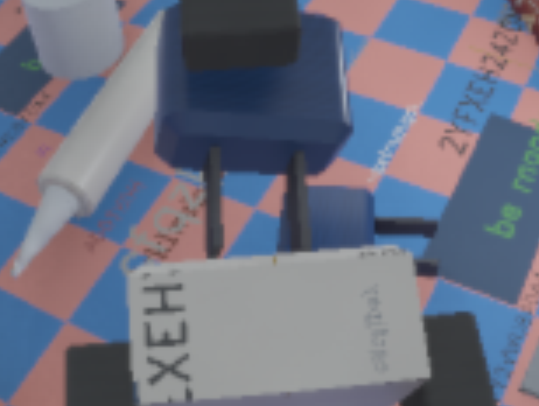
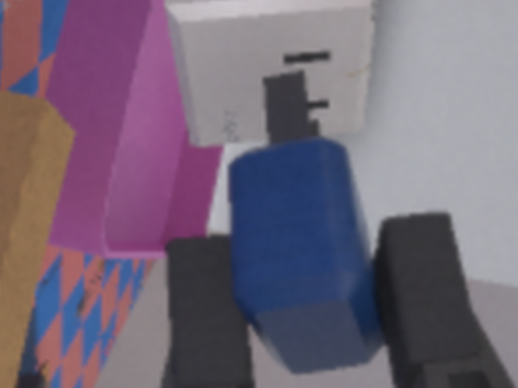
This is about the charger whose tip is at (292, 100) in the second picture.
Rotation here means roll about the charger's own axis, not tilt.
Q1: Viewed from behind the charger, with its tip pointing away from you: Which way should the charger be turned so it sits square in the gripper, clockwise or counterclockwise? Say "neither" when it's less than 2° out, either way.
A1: Clockwise
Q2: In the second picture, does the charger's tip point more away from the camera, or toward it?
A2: Away
